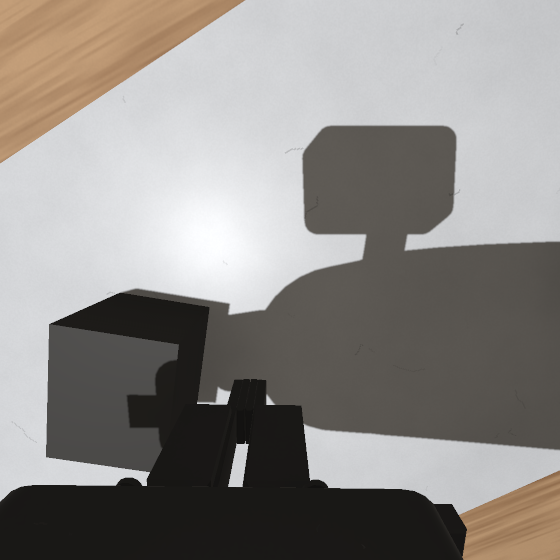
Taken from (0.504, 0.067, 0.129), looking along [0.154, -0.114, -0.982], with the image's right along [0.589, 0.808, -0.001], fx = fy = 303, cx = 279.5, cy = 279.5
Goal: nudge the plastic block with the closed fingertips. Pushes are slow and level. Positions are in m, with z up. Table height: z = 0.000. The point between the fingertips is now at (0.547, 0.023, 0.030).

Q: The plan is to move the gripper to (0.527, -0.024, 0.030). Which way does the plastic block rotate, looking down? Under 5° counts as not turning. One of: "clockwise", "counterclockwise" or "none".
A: clockwise

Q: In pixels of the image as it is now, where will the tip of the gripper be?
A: (116, 422)

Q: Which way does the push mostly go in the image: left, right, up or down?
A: left

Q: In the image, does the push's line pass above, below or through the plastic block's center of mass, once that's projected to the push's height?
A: Below it

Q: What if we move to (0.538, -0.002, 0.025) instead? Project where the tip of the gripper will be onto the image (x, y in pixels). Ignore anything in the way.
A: (184, 404)

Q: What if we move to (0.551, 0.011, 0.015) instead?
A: (237, 396)

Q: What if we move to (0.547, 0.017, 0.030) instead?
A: (238, 402)

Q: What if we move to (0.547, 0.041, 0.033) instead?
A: (291, 371)

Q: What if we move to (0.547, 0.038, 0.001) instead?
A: (285, 339)
